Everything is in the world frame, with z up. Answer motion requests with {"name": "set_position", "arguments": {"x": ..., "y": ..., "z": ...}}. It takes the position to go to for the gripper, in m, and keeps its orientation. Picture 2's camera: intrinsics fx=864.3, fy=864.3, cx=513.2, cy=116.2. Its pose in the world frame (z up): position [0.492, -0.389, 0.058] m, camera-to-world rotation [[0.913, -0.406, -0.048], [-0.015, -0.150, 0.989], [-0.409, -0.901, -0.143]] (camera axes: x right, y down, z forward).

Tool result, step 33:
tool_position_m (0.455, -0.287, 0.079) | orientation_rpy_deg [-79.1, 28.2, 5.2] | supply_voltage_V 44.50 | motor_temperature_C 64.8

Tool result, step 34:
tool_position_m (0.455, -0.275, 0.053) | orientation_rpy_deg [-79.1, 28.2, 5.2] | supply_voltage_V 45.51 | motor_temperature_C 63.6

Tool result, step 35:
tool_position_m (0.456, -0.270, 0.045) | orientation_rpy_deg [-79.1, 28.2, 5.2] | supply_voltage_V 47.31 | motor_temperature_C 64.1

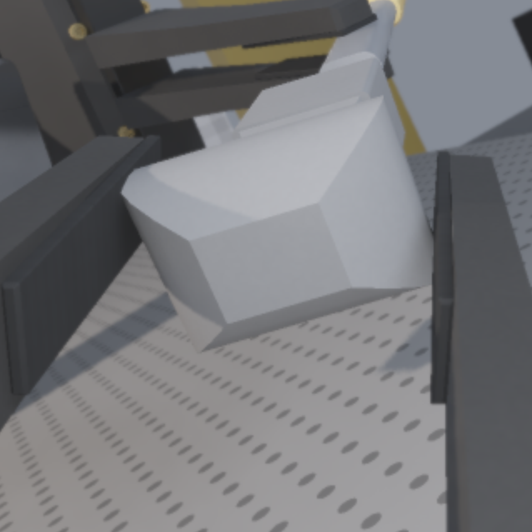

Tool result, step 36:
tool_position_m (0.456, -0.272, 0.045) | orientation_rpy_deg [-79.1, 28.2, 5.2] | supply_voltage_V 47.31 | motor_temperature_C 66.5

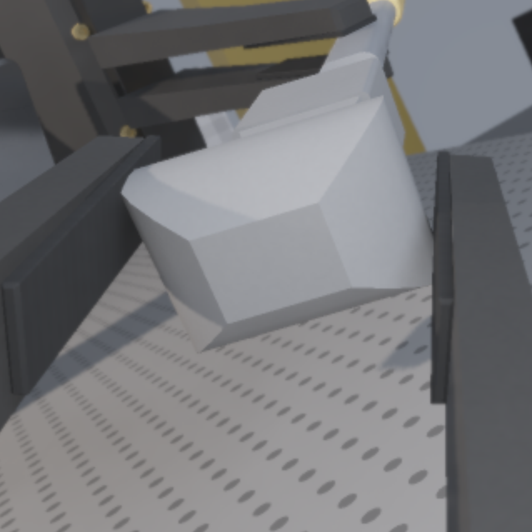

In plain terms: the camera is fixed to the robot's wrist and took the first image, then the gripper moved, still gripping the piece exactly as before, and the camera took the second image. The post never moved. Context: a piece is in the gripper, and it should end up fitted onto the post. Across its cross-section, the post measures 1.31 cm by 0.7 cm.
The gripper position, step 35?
(0.456, -0.270, 0.045)
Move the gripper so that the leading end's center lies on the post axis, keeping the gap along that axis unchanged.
{"name": "set_position", "arguments": {"x": 0.456, "y": -0.272, "z": 0.045}}
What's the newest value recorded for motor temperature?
66.5 C
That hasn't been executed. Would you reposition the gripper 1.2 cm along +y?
{"name": "set_position", "arguments": {"x": 0.456, "y": -0.260, "z": 0.045}}
